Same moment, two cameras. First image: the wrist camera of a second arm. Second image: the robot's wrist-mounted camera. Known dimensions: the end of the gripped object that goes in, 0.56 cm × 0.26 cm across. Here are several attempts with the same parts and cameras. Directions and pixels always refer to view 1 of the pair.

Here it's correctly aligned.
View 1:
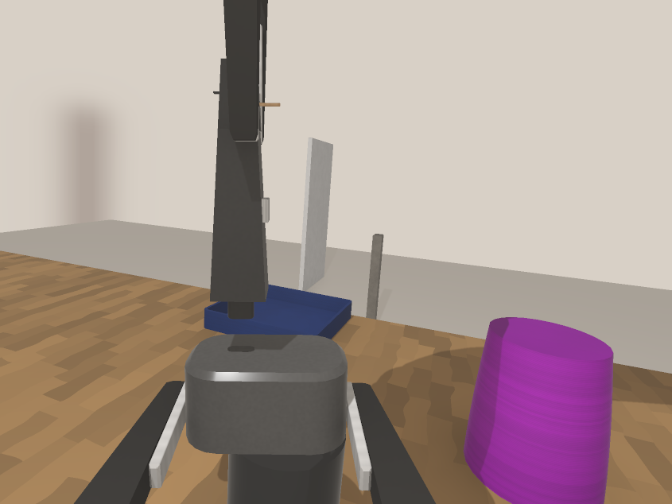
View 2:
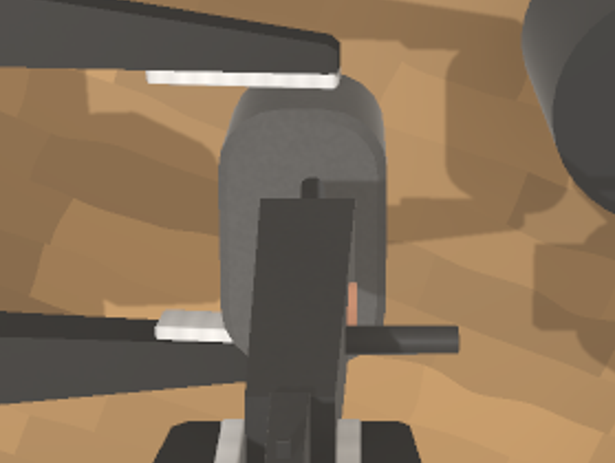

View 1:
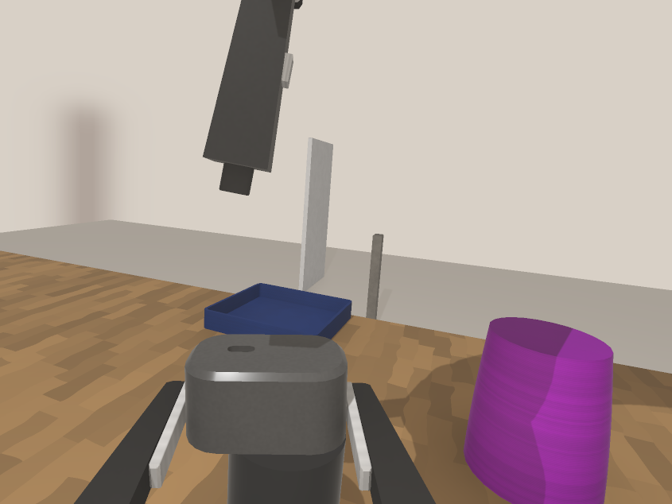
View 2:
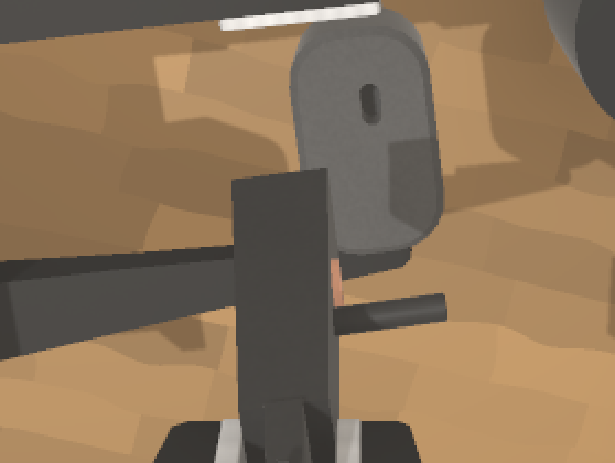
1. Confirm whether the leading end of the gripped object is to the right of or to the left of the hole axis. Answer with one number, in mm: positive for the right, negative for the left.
-1.2

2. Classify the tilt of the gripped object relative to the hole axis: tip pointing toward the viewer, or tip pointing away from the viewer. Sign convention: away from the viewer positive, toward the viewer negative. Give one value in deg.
-2
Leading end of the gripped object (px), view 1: (234, 192)
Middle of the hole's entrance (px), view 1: (241, 348)
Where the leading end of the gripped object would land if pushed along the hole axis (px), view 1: (235, 371)
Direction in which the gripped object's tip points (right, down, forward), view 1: [-0.19, 0.98, 0.06]

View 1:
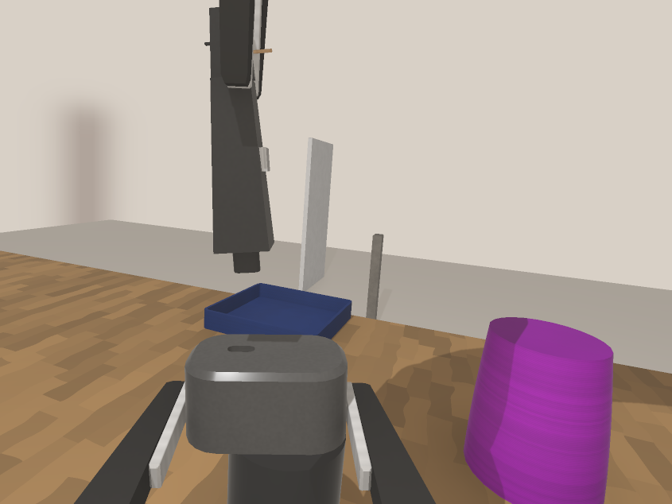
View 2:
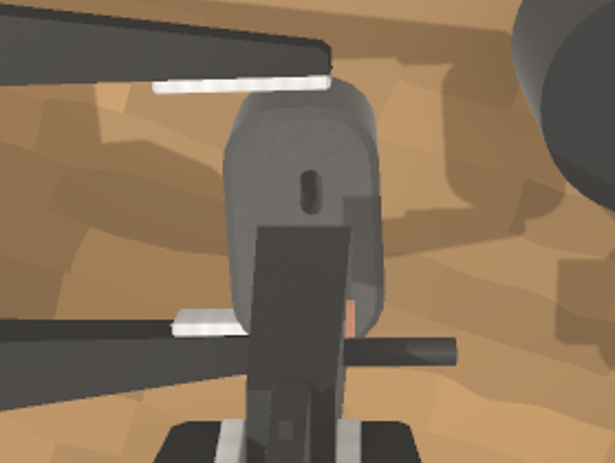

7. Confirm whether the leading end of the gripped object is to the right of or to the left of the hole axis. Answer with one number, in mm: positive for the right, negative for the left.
1.4

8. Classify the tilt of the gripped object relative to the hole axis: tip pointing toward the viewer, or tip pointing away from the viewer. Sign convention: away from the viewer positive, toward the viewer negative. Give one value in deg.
-1
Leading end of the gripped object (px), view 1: (247, 271)
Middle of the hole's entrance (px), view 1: (241, 348)
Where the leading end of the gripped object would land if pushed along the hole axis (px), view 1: (247, 349)
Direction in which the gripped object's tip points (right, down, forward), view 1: [0.06, 0.99, 0.11]

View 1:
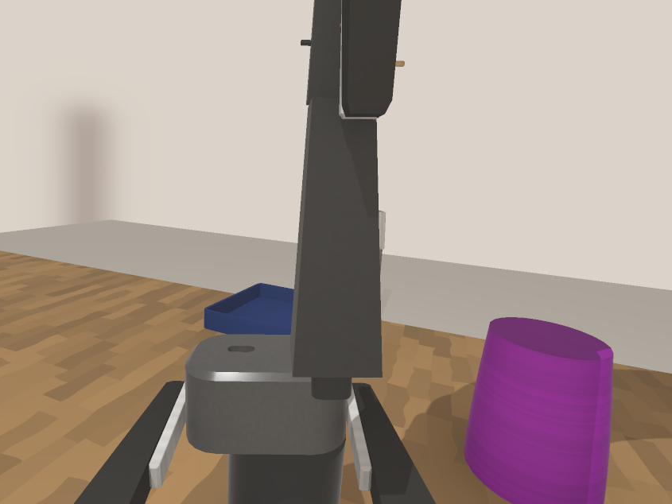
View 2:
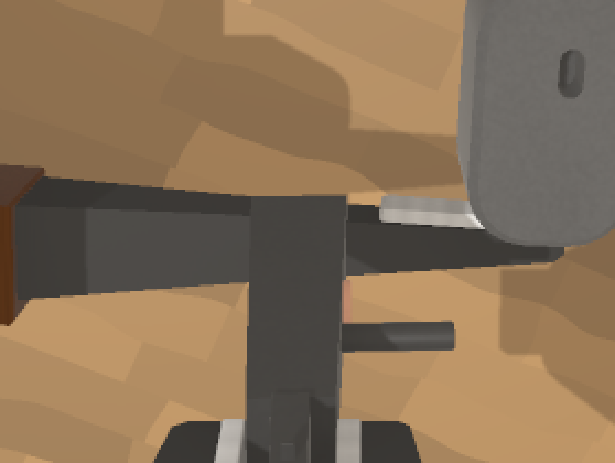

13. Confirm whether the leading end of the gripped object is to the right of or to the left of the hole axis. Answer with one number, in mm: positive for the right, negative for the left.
15.0

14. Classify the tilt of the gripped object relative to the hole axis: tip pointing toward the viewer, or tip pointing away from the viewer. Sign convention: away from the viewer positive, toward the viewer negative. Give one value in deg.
-2
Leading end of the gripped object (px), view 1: (330, 394)
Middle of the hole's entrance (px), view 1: (241, 348)
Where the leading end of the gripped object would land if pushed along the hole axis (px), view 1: (329, 448)
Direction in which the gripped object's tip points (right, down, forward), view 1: [-0.02, 1.00, 0.09]

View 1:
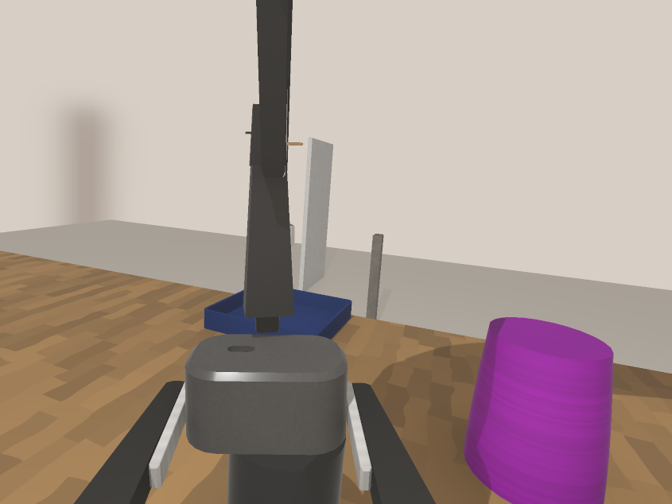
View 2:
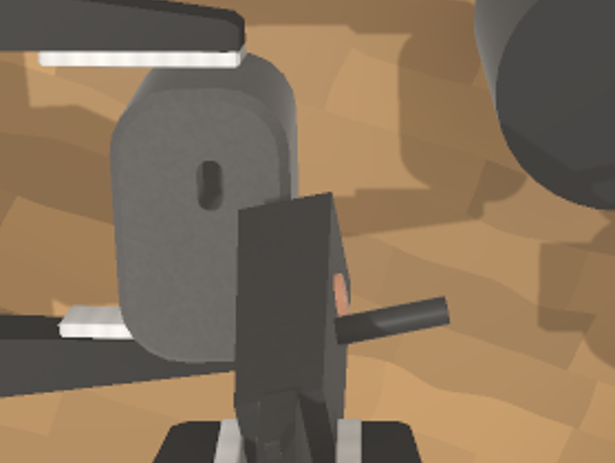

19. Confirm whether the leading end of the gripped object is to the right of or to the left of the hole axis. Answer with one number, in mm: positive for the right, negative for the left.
6.0

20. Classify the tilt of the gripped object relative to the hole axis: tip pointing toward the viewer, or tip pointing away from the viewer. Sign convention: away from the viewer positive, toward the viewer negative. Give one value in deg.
-2
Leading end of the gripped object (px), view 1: (267, 330)
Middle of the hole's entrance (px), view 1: (241, 348)
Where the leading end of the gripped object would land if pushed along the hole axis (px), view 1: (267, 331)
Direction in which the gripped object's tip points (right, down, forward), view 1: [-0.01, 1.00, 0.08]
